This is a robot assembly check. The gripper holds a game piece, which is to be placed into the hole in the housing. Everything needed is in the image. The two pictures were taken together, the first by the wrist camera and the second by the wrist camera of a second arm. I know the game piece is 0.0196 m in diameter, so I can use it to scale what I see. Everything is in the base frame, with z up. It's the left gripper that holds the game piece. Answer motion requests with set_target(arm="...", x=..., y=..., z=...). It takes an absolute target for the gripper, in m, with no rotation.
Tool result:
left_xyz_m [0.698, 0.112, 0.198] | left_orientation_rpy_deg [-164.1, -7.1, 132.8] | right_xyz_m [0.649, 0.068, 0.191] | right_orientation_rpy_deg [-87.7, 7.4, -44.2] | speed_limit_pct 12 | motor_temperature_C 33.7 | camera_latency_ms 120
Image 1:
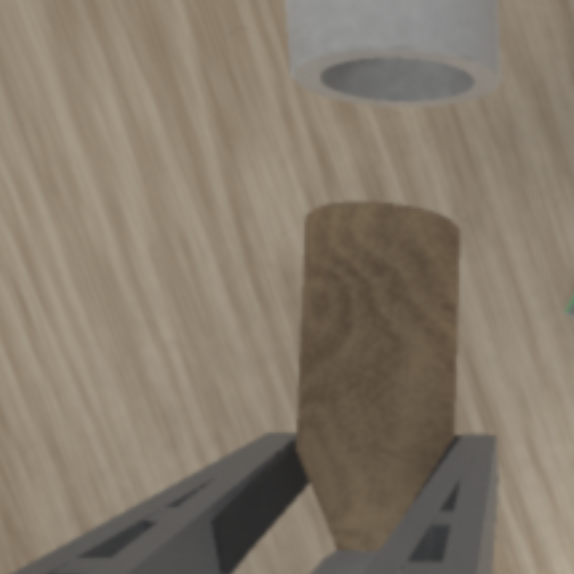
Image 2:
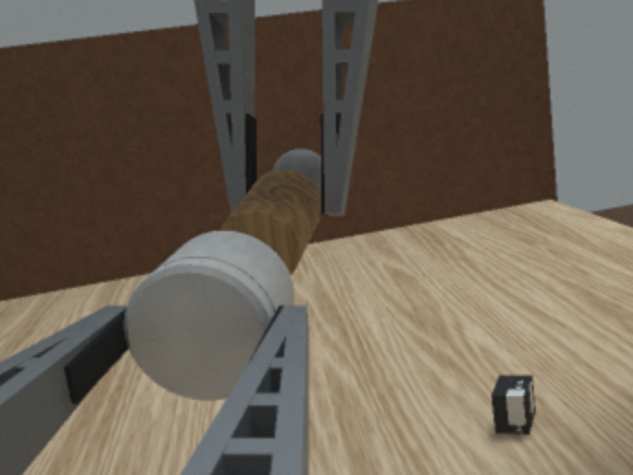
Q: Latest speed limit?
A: 12%
